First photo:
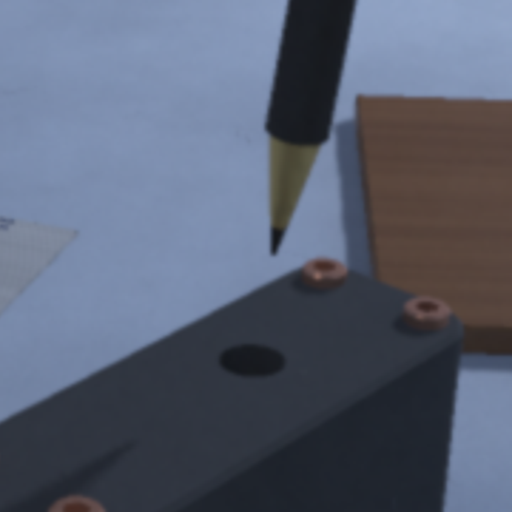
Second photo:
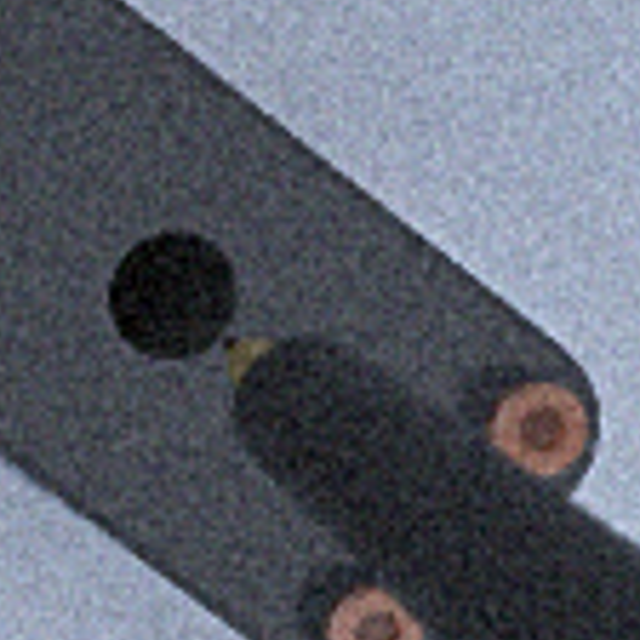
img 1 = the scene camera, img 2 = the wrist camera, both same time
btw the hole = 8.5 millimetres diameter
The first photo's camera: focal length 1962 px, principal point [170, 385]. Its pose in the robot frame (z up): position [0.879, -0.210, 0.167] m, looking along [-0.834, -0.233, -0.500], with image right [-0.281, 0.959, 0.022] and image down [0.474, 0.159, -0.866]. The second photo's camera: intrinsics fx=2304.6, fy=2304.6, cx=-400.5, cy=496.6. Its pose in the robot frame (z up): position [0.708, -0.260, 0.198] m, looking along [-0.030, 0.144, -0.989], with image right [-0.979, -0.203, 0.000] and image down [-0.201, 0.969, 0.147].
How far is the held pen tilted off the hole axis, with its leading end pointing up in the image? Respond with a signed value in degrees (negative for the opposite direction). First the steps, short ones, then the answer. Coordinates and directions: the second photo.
Leading end at [229, 344]
50 mm back along its center line: [551, 610]
If it were straight, that would be at [587, 452]
The difference has a component of 160.0 px down in the image
At about 26.08 px/mm, that's 160.0 / 26.08 = 6.1 mm
Its back end leans asin(6.1 / 50) = 7° that way, so its leading end points up in the image
Answer: +7
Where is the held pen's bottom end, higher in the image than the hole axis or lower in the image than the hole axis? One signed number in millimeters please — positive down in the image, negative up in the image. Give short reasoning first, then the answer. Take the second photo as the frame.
Leading end at [229, 344], hole at [173, 296]
Gap along the axis ≈ 15.1 mm
Pushed straight in, it lands at [167, 325]
Its miss has a component of 29.7 px down in the image
Scale that way ≈ 15.29 px/mm
Offset = 29.7 / 15.29 = 1.9 mm
Answer: +1.9
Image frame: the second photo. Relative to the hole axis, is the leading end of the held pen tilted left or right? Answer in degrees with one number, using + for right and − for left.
+1
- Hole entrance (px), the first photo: [252, 360]
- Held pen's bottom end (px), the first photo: [273, 254]
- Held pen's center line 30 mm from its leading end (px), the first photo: [318, 21]
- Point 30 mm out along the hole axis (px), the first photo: [263, 137]
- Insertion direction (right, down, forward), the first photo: [-0.02, 0.87, 0.50]
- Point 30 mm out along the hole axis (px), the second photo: [313, 330]
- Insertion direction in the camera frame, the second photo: [0.00, -0.15, 0.99]
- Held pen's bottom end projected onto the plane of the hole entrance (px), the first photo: [267, 362]
